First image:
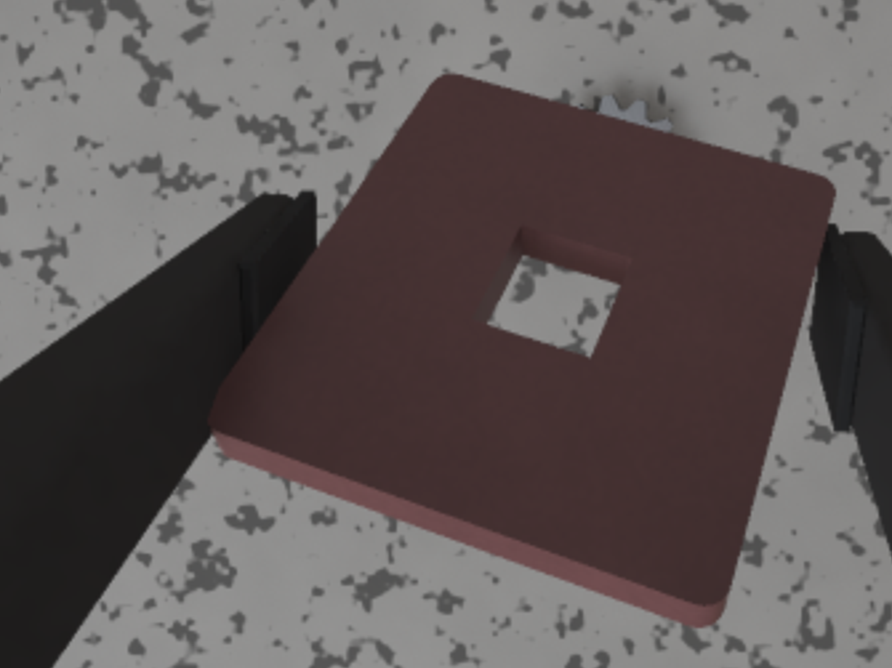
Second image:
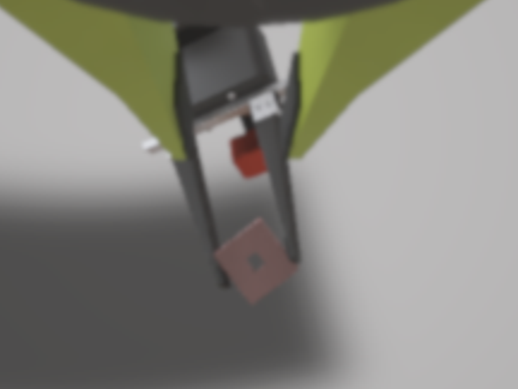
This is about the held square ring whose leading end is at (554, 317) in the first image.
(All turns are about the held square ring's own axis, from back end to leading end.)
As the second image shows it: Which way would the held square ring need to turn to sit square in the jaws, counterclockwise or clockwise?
clockwise
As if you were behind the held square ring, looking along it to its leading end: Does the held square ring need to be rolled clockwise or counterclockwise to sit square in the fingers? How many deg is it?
16° counterclockwise
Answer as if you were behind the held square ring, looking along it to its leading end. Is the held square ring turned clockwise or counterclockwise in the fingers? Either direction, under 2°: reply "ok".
clockwise
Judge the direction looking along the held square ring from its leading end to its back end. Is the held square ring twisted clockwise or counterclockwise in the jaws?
counterclockwise
